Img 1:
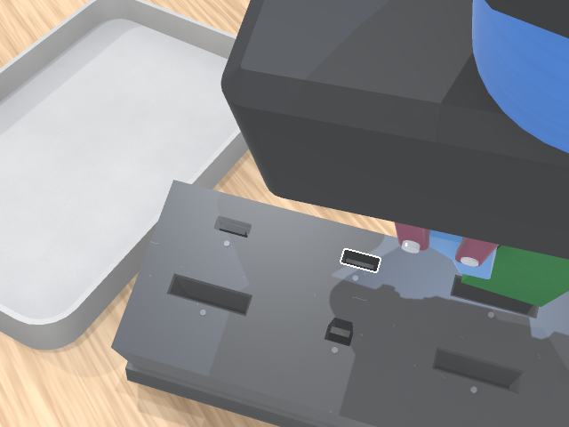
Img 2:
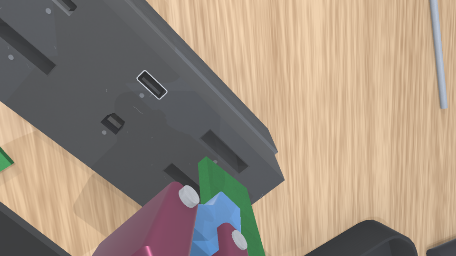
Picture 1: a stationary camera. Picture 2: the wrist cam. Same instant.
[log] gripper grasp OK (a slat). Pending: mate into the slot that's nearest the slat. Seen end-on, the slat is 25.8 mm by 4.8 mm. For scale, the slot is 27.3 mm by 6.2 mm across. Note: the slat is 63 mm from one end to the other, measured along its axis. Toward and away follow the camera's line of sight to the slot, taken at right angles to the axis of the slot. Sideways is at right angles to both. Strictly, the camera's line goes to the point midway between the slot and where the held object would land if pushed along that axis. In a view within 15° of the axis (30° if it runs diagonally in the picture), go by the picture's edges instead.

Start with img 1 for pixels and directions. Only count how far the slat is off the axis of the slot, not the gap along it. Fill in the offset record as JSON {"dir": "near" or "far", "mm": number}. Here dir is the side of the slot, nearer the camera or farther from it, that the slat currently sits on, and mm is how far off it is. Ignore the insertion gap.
{"dir": "near", "mm": 2.0}
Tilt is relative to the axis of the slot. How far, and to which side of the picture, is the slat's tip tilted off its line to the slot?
8.2° to the left
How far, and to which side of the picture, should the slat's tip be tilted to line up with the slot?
8.2° to the right
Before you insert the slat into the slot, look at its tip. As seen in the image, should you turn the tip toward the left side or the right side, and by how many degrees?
The right side, 8.2 degrees
